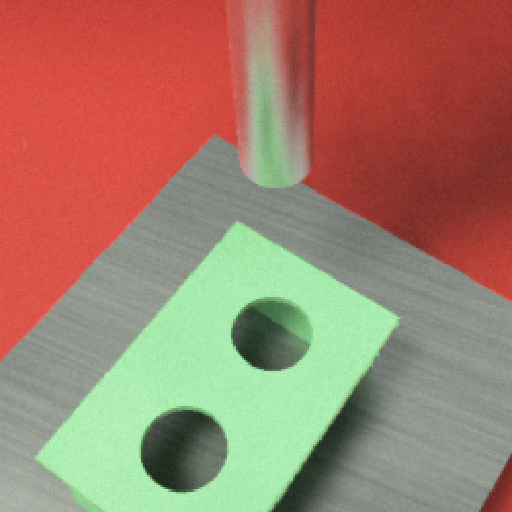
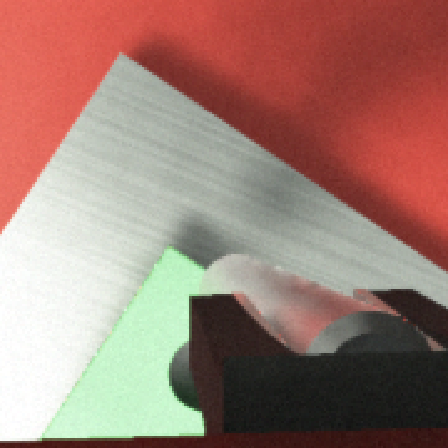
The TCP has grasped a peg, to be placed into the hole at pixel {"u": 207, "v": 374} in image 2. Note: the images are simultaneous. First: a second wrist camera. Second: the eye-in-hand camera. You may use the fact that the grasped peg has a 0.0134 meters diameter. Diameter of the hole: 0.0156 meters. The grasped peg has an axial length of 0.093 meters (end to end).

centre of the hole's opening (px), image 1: (272, 332)
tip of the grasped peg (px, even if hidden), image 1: (276, 163)
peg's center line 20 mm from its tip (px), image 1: (274, 92)
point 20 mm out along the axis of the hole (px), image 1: (272, 279)
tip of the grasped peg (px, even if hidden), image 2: (235, 291)
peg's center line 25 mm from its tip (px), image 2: (259, 307)
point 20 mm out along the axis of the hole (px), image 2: (223, 388)
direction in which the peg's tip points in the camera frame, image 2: [0.03, -0.14, 0.99]
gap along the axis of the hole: 29.2 mm
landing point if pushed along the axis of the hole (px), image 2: (210, 281)
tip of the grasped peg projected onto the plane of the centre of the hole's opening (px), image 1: (275, 250)

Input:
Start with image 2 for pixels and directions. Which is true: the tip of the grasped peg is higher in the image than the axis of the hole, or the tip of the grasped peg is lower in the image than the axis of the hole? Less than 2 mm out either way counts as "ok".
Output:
higher

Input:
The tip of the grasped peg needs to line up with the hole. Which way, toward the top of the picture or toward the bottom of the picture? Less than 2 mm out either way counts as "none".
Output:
down

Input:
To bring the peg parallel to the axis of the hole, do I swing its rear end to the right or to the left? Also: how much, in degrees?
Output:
1° right

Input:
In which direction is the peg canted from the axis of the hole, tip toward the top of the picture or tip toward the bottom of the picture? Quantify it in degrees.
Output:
1° up

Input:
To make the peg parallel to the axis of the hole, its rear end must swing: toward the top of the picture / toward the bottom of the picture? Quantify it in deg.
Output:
1° up

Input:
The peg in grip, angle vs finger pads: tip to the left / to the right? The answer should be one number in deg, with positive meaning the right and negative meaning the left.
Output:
2
